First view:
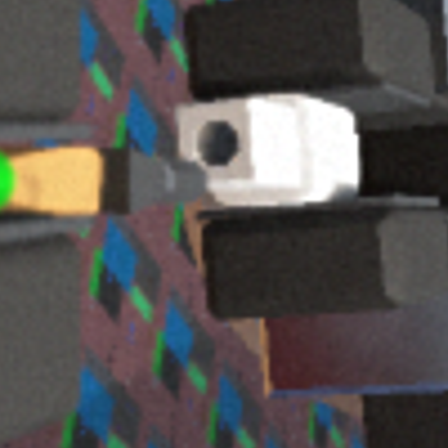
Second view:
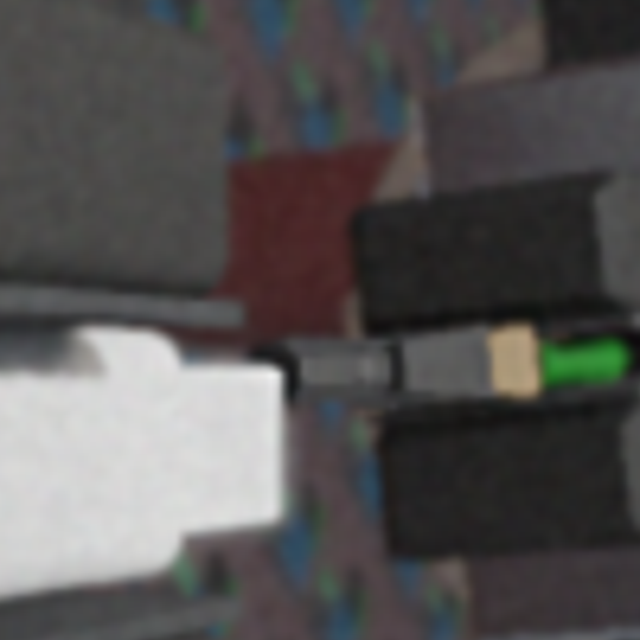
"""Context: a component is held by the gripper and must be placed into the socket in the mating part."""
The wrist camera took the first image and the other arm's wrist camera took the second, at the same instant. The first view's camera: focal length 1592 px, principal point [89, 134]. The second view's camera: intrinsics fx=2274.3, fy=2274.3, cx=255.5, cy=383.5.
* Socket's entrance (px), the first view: [215, 143]
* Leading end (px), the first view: [188, 181]
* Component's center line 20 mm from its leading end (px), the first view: [101, 180]
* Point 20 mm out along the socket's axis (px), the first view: [140, 132]
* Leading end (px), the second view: [272, 374]
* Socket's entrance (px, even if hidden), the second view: [213, 444]
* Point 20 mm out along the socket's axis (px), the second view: [356, 436]
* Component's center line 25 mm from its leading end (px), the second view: [423, 368]
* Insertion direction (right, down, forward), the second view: [-0.40, 0.00, -0.92]
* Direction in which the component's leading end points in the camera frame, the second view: [-0.39, 0.02, -0.92]
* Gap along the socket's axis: 8.1 mm
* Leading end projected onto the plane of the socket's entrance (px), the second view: [209, 373]
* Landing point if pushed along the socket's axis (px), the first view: [216, 183]
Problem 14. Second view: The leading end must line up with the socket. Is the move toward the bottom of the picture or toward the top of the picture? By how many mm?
3.5 mm down
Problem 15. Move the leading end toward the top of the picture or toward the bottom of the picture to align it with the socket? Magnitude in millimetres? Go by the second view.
3.5 mm down
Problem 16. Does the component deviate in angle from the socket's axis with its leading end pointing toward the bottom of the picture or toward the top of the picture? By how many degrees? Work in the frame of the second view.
1 degree down
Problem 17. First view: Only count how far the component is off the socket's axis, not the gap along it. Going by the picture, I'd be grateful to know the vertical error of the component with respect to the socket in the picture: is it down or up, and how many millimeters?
Down, 3.5 mm
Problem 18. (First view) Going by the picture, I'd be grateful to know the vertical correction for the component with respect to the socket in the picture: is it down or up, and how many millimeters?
Up, 3.5 mm
